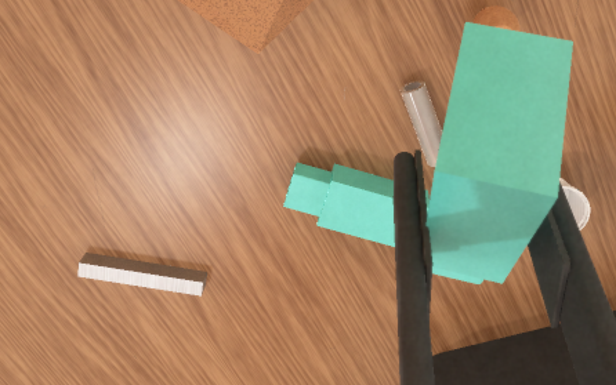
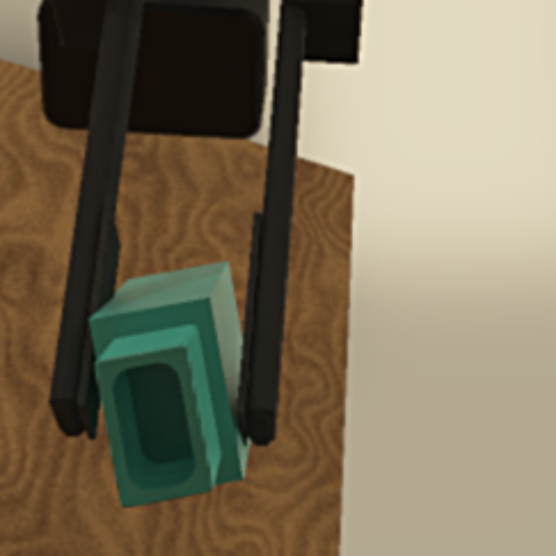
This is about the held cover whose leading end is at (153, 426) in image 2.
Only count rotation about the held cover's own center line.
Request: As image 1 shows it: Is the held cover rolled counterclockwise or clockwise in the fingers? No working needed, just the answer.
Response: clockwise
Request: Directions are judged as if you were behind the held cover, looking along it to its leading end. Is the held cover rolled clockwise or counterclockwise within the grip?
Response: clockwise
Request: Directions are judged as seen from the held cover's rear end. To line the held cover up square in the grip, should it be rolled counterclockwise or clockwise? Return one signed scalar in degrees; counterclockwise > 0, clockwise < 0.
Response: 14
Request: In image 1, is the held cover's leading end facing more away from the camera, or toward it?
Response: away
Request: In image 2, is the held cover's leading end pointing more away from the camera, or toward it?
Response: toward
